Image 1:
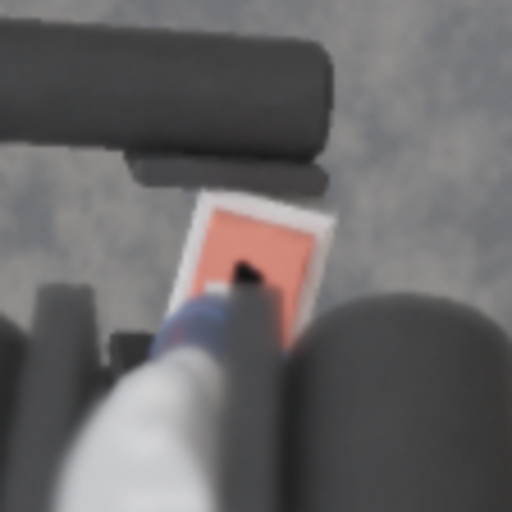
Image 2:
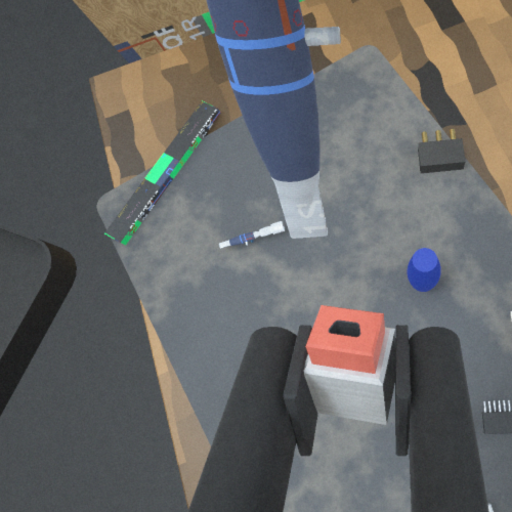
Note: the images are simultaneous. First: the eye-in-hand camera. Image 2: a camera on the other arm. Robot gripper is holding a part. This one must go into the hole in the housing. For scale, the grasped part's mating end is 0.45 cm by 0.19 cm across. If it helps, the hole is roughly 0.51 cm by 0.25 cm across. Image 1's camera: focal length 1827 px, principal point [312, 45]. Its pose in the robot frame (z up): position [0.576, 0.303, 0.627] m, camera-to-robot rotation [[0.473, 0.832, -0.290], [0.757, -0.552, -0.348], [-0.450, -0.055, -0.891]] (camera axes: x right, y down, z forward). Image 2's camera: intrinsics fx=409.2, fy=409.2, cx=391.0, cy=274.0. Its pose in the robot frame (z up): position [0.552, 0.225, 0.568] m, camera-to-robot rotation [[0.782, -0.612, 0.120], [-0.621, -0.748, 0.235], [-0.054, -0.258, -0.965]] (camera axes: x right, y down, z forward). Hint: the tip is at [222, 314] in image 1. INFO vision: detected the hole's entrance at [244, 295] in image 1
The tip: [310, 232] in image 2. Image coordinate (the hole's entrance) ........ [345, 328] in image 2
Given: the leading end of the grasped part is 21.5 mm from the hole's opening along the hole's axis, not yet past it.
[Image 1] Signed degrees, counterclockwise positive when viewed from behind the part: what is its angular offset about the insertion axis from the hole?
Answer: +15
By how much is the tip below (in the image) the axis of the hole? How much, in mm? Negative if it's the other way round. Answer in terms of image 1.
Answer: -1.8
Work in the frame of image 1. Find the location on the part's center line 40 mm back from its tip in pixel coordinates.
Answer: [169, 453]
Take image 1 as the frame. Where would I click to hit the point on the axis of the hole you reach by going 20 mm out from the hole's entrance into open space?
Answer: [229, 338]
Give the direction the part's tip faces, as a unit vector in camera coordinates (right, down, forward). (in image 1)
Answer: [0.01, 0.00, 1.00]
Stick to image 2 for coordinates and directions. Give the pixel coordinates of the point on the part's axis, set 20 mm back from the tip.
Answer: [267, 58]
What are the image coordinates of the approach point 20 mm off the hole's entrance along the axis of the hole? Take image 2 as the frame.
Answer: [327, 238]
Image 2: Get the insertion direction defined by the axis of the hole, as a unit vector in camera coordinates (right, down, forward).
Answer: [0.03, 0.66, 0.75]
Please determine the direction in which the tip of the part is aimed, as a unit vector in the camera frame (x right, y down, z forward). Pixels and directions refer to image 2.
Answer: [0.03, 0.66, 0.75]
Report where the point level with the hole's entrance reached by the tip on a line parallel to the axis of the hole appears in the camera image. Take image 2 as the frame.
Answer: [334, 331]
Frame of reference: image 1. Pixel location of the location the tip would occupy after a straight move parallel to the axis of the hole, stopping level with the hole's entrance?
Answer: [239, 271]
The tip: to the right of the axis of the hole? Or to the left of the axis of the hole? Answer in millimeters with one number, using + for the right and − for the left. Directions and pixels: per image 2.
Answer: -1.9
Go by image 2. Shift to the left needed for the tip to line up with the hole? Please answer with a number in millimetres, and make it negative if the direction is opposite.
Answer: -1.9
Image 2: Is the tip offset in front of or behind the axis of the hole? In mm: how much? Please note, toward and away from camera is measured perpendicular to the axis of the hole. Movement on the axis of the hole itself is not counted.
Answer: 0.0 mm
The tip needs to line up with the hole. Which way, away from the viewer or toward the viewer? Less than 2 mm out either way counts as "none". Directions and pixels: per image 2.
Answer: none
